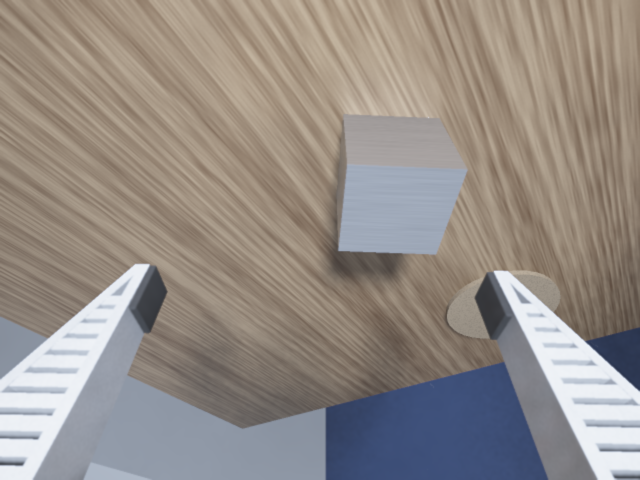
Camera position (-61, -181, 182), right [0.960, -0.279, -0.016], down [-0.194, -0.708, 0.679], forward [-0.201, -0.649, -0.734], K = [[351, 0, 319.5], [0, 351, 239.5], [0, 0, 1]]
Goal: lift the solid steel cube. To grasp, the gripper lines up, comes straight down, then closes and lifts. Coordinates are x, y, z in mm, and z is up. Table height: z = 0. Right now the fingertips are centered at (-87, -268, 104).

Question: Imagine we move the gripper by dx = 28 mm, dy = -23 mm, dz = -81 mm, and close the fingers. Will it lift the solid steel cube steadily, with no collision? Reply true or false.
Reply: true

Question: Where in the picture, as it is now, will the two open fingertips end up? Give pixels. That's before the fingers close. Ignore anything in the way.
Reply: (285, 181) and (486, 185)

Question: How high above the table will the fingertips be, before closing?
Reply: 23 mm

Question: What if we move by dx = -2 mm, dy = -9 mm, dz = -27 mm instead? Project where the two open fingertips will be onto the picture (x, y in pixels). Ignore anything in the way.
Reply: (195, 243) and (454, 247)

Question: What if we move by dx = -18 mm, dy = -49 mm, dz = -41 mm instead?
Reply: (212, 283) and (416, 287)

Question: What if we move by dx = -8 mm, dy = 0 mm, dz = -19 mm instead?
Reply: (161, 245) and (441, 250)

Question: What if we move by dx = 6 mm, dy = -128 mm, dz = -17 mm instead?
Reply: (301, 389) and (477, 393)
